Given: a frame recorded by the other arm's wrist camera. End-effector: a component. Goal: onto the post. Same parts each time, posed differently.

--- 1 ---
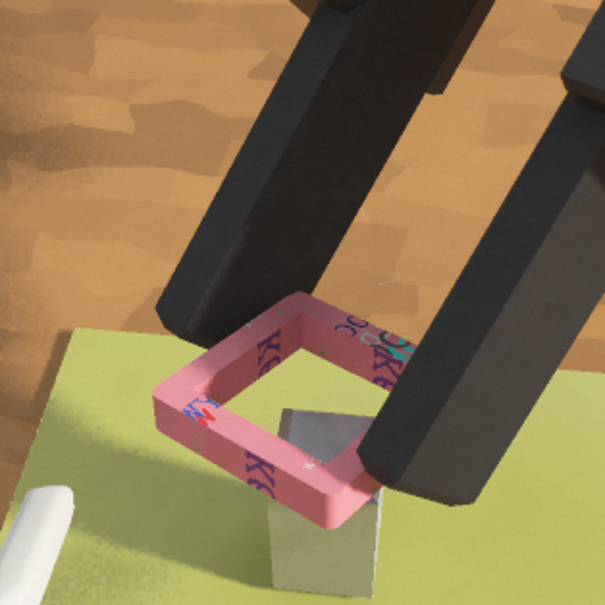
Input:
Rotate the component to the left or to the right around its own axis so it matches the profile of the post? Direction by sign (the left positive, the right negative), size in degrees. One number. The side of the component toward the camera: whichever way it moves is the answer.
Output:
-32
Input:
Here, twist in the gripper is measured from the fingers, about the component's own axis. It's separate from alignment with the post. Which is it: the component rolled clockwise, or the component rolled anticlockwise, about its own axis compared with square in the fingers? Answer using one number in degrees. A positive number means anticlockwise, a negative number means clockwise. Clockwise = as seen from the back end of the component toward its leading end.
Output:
9
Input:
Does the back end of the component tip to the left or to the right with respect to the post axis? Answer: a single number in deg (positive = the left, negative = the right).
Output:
-1
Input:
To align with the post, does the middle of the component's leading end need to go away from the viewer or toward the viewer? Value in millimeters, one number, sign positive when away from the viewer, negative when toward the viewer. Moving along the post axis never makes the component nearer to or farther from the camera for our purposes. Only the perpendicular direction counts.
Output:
-0.5
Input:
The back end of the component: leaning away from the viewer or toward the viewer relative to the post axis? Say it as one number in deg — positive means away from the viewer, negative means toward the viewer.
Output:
10
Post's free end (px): x=328, y=446
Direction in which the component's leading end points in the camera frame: [0.00, 0.73, 0.68]

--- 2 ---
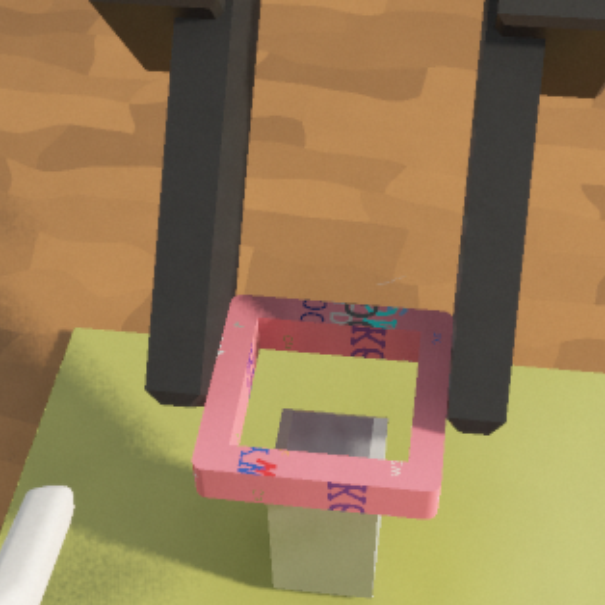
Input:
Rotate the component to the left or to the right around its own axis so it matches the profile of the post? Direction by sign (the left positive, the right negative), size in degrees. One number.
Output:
0
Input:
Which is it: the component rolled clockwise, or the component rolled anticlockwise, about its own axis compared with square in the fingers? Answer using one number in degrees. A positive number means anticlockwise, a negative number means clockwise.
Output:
0
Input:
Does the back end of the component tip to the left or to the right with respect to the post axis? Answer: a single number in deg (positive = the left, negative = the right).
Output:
0
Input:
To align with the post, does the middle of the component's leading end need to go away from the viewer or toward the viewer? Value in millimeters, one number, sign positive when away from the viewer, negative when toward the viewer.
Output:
0.0
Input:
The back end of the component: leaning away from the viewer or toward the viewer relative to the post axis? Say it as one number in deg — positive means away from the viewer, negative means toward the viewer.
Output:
0
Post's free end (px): x=328, y=446
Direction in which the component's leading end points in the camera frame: [0.02, 0.61, 0.79]

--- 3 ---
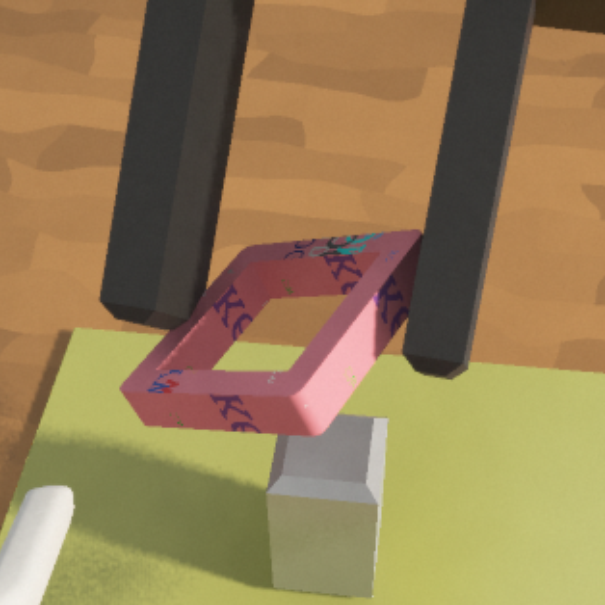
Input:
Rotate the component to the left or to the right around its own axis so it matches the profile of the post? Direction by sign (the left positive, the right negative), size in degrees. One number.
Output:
-23
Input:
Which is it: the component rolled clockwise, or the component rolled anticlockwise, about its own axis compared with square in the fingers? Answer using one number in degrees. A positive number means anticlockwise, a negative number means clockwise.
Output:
-18
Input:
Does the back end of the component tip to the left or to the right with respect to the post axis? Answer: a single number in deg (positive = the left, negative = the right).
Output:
24
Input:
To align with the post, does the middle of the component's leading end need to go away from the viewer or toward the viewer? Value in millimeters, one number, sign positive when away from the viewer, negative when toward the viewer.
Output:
-1.7
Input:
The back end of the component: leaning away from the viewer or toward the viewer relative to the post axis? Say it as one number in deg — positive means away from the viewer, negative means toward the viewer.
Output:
15
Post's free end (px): x=328, y=446
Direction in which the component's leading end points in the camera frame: [0.43, 0.71, 0.55]

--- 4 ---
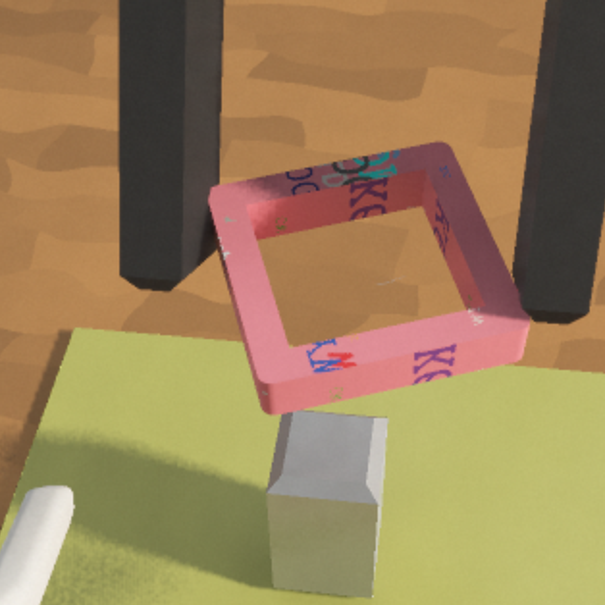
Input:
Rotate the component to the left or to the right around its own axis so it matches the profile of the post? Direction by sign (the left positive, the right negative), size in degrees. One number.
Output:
21
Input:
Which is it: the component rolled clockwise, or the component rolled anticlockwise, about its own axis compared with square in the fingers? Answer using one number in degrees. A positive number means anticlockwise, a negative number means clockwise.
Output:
21
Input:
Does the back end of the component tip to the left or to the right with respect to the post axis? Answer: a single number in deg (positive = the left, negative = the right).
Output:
1
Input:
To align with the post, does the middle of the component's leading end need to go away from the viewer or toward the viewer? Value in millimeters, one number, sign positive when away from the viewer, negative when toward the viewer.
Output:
-2.4
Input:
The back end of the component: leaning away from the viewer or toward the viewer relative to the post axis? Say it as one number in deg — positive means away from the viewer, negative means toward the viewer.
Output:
-5
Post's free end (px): x=328, y=446
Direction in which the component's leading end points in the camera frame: [0.03, 0.53, 0.85]

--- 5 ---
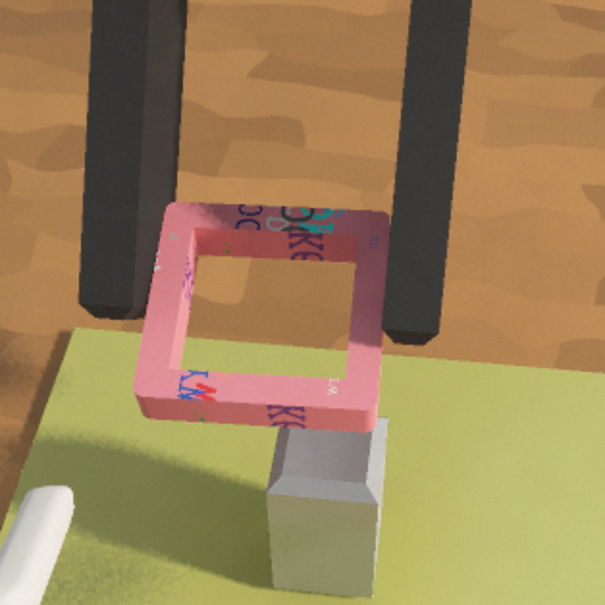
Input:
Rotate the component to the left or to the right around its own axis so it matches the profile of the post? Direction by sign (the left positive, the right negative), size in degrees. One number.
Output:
2
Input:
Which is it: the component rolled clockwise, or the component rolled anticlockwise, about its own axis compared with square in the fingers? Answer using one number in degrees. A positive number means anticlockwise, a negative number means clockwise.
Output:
2
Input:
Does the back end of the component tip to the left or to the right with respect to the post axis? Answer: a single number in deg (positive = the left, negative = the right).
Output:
2
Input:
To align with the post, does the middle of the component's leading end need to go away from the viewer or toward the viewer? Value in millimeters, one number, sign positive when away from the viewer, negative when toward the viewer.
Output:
-10.9
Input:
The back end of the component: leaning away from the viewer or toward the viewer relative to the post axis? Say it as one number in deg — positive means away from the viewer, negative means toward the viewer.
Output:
-11
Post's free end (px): x=328, y=446
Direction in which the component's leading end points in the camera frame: [0.04, 0.44, 0.90]

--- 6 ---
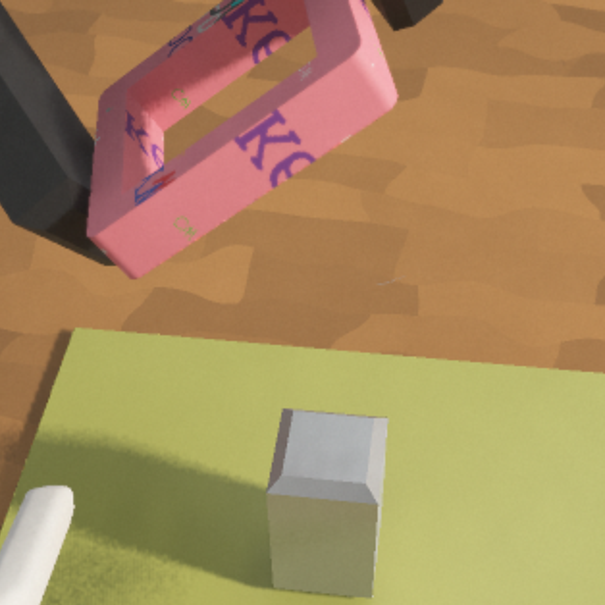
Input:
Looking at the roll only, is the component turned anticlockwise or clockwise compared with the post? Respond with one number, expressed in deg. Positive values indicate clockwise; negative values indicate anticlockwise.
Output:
-16
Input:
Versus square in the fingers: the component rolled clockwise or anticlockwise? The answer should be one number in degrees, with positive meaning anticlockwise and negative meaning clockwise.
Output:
-10
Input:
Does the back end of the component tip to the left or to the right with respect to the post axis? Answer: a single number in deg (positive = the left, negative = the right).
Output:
33
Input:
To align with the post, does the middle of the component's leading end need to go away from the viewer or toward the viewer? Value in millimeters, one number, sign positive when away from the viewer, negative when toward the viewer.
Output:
-1.4
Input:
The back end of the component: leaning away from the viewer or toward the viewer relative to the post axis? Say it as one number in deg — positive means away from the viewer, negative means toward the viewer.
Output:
6
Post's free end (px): x=328, y=446
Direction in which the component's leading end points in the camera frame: [0.56, 0.56, 0.61]

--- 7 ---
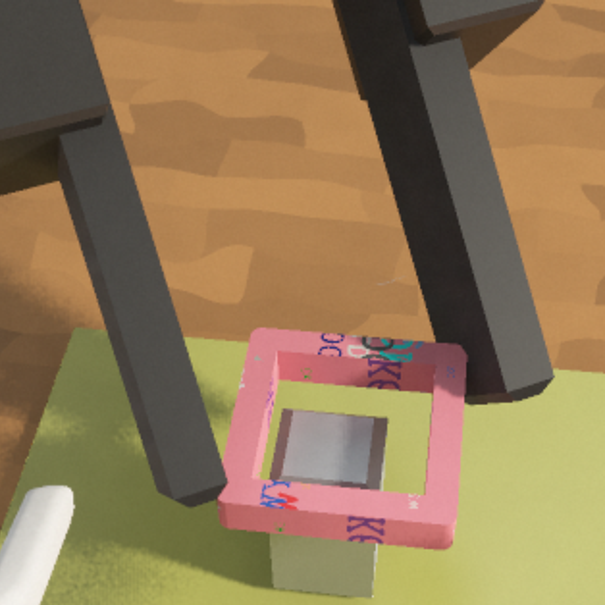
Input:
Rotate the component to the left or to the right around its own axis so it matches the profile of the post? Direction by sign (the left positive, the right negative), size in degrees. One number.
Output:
0
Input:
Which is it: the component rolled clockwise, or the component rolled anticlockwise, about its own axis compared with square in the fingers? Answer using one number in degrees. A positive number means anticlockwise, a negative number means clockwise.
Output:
-29
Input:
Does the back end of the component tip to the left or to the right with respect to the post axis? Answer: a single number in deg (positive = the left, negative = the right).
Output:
0
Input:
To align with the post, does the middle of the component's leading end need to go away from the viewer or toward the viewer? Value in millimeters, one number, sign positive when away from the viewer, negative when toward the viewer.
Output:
0.5
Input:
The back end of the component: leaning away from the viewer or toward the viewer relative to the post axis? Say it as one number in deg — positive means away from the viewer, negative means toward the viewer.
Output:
-1
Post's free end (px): x=328, y=446
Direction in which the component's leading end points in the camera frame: [0.02, 0.60, 0.80]

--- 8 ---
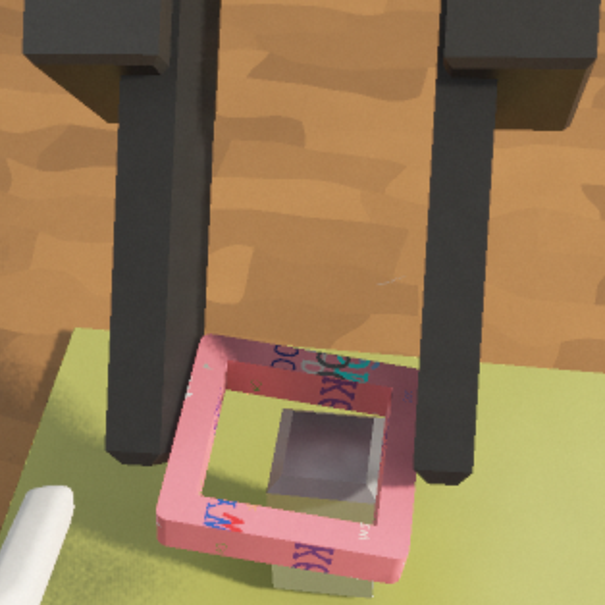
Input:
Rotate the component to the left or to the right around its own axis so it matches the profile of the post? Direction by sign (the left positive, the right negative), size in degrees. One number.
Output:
0
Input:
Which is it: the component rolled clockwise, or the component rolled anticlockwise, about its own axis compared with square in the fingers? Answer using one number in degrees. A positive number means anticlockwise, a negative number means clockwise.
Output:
0
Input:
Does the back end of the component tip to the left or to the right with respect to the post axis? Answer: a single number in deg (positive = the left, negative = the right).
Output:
-7
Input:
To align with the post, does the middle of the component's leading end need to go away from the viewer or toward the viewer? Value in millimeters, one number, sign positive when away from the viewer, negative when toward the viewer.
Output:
7.3
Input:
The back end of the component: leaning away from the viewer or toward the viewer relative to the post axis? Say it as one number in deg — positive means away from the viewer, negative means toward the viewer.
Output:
-1
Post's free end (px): x=328, y=446
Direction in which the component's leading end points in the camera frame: [-0.10, 0.59, 0.80]
